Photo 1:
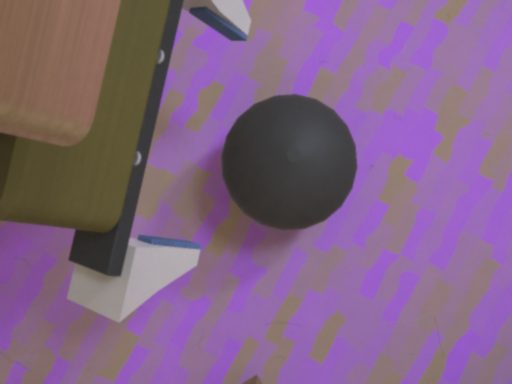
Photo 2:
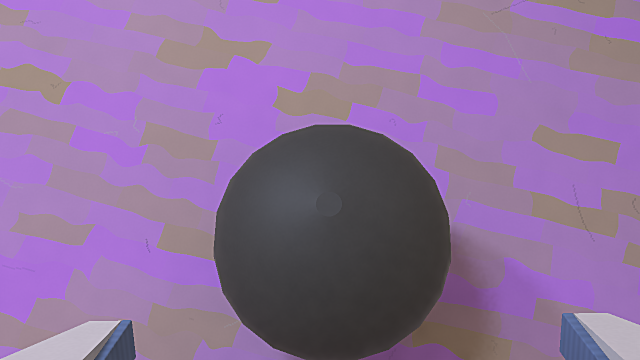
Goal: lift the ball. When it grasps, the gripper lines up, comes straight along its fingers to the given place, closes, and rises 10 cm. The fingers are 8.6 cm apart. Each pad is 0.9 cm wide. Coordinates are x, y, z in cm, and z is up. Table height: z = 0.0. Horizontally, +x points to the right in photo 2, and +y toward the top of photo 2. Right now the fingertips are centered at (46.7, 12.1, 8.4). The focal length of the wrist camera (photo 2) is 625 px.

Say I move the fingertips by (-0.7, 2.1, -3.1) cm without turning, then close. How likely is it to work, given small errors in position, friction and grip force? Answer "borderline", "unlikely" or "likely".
borderline
